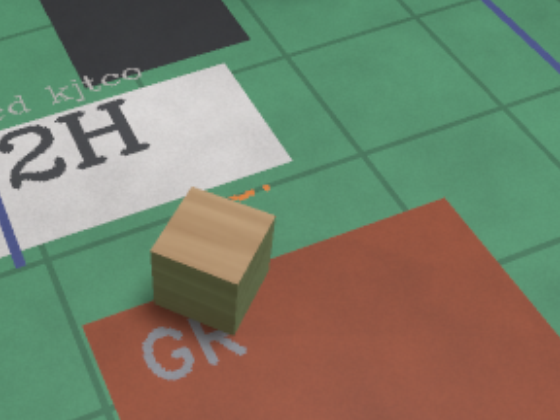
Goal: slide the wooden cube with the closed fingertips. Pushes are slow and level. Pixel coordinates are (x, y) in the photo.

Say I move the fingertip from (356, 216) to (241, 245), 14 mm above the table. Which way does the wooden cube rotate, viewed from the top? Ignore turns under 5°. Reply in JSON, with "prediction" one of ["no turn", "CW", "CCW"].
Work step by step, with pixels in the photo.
In the photo, it goes mostly left.
The center of mass is at (212, 261). Projected to the push's height, it's at (213, 253).
The push's line passes through the center of mass.
Pushing left, through the center of mass, slides it with almost no turn.
Answer: {"prediction": "no turn"}
